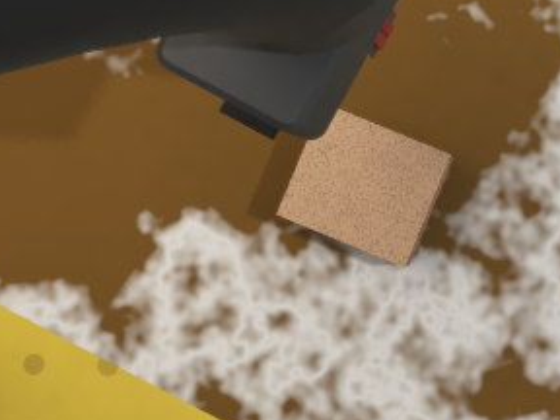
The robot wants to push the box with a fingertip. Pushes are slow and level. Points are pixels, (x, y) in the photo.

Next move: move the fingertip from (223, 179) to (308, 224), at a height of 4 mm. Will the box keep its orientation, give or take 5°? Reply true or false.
false
